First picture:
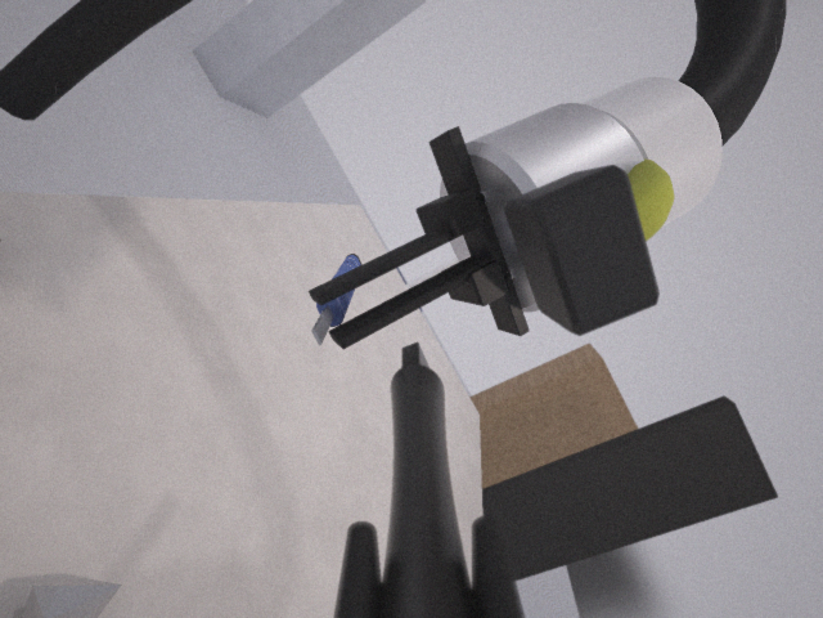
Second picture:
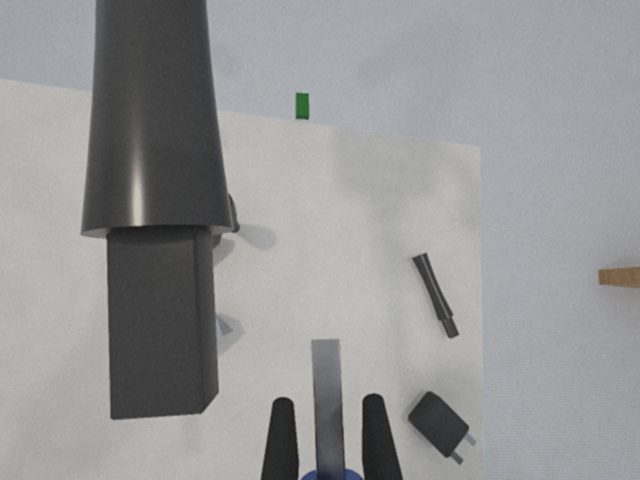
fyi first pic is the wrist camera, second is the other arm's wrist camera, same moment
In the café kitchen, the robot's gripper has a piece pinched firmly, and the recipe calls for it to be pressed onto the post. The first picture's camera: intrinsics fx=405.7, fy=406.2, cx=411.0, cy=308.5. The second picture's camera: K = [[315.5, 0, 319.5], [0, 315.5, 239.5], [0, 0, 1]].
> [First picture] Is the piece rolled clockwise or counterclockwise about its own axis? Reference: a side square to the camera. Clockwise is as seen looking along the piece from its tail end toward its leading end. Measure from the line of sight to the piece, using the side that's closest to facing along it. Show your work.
Across its leading end, its midline runs from (407, 361) to (424, 354)
Square to the camera, that would run from (407, 358) to (424, 357)
So it's rolled about 20° counterclockwise
So: counterclockwise

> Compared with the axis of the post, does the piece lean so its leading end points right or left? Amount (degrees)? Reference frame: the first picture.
right, 1°

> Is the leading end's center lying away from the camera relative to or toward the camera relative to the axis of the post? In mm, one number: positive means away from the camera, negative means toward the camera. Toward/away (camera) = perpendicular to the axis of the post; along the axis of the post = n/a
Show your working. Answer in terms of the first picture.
The first picture: leading end at (416, 358), post at (316, 337)
The second picture: leading end at (168, 406), post at (325, 339)
Let g be the gap along the axis, d the offset away from the first picture's camera, and s the offset to the right in the first picture
s ≈ 34.0 mm
In the first picture it looks -8.2 mm out along the axis: 0.39 g + 0.87 d - 0.29 s = -8.2
In the second picture it looks -7.2 mm out along the axis: 0.96 g + 0.15 d - 0.23 s = -7.2
Solving: g = 0.4 mm, d = 1.7 mm
So: +1.7

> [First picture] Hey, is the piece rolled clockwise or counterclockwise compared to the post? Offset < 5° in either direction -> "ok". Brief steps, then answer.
Across its leading end, its midline runs from (407, 361) to (424, 354)
Matched to the post, that would run from (407, 361) to (424, 354)
So it's rolled about 0°
So: ok

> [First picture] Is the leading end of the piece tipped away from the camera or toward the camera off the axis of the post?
toward

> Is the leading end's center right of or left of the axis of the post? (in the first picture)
right

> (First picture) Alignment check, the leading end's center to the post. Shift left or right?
left
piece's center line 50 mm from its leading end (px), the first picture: (420, 457)
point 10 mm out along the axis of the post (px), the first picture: (310, 348)
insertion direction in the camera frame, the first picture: [-0.04, -0.29, 0.96]
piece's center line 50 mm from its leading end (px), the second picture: (155, 26)
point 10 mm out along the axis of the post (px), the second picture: (323, 292)
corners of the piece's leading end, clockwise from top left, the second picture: (108, 421), (138, 399), (220, 393), (203, 415)
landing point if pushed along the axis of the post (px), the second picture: (168, 410)
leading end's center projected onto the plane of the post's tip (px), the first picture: (415, 357)
